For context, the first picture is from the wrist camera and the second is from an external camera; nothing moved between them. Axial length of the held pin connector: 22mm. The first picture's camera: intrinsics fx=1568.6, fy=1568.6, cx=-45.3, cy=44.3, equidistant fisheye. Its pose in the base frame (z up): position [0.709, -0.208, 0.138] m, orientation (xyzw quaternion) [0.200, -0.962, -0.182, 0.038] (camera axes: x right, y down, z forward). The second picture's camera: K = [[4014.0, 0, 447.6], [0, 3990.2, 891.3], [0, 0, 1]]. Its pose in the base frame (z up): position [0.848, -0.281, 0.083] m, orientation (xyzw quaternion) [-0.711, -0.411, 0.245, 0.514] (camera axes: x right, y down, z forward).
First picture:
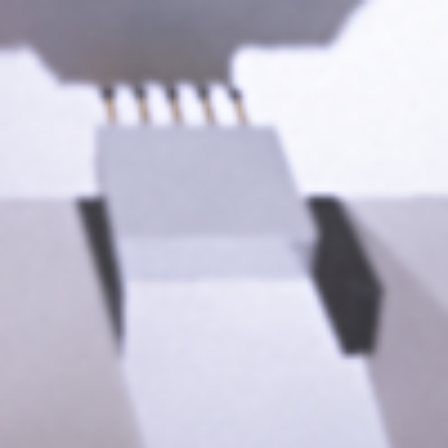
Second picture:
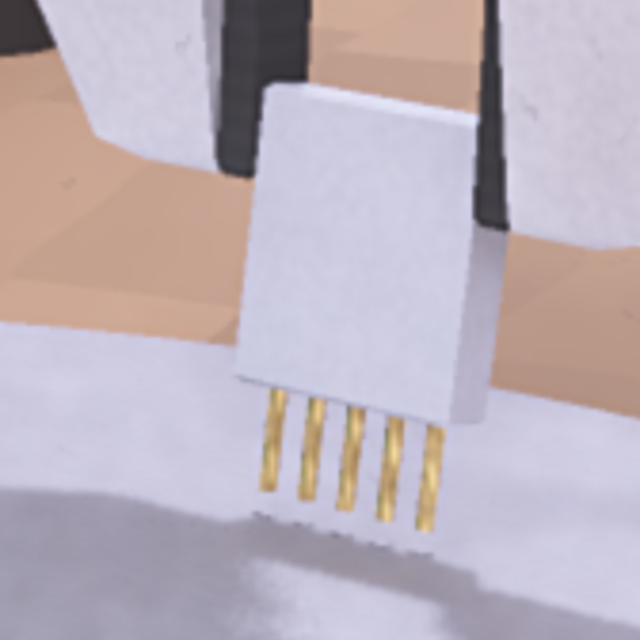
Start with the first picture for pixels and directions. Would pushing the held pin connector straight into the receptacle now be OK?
Yes. It's lined up and straight, so push it straight in.
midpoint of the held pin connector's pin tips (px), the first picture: [174, 104]
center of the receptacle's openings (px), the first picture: [172, 96]
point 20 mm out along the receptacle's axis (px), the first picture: [208, 237]
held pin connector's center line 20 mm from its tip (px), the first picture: [211, 248]
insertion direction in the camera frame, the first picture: [0.00, -0.45, 0.89]
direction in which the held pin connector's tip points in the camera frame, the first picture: [0.00, -0.45, 0.89]
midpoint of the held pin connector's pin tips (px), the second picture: [344, 510]
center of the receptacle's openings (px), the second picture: [341, 533]
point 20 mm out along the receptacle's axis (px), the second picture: [387, 158]
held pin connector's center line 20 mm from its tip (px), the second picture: [389, 133]
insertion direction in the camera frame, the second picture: [-0.13, 0.95, 0.27]
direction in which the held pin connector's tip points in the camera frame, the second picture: [-0.12, 0.95, 0.27]
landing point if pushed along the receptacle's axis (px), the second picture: [341, 534]
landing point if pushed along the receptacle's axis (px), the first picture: [172, 96]
